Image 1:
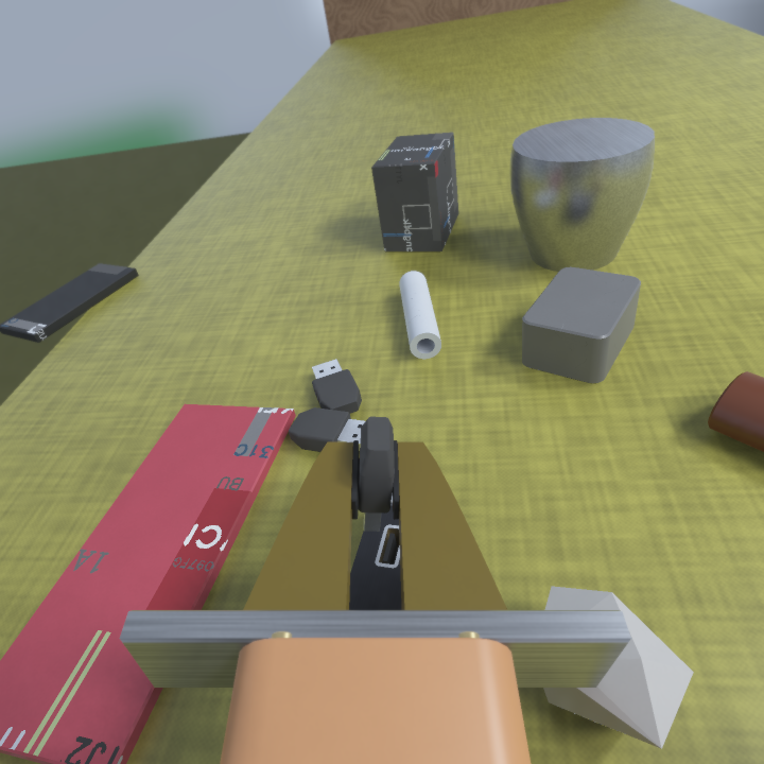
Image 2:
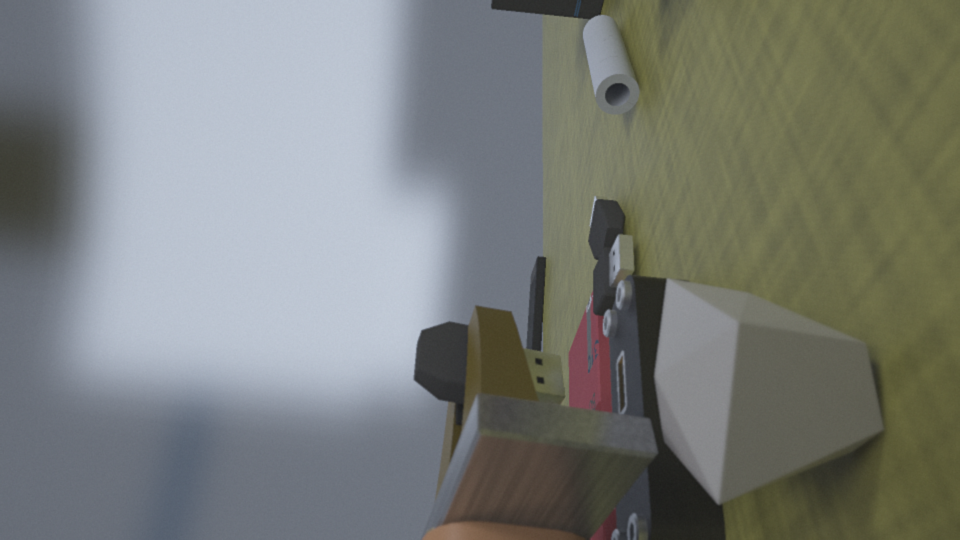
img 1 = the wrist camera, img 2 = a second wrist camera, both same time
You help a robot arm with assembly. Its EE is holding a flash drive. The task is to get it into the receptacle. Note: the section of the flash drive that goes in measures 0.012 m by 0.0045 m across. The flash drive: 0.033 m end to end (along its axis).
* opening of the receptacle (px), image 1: (391, 545)
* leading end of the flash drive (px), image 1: (371, 513)
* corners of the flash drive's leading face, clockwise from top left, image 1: (364, 495), (379, 495), (379, 531), (363, 531)
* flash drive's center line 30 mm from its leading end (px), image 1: (377, 442)
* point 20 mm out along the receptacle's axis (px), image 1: (381, 502)
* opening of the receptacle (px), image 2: (621, 383)
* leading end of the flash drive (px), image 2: (559, 381)
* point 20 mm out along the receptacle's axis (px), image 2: (532, 375)
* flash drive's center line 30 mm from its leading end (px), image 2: (431, 357)
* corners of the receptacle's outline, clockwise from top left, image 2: (622, 354), (625, 405), (620, 413), (617, 363)
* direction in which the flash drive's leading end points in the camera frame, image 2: [0.96, 0.21, 0.20]
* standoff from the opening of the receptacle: 13 mm
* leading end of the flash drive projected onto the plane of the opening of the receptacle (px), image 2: (617, 386)
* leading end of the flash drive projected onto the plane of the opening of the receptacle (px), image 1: (378, 540)
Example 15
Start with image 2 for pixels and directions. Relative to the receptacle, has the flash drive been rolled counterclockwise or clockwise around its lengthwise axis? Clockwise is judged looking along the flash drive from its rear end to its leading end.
counterclockwise
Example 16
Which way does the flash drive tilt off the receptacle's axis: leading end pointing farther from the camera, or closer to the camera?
farther
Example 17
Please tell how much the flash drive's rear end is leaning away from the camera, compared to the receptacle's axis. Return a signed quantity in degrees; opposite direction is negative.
-11
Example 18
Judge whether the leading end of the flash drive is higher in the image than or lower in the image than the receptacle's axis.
lower
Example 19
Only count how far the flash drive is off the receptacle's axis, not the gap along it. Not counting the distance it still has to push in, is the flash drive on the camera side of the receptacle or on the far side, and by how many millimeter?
On the far side, 4 mm.
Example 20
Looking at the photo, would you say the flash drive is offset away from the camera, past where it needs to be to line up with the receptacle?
Yes
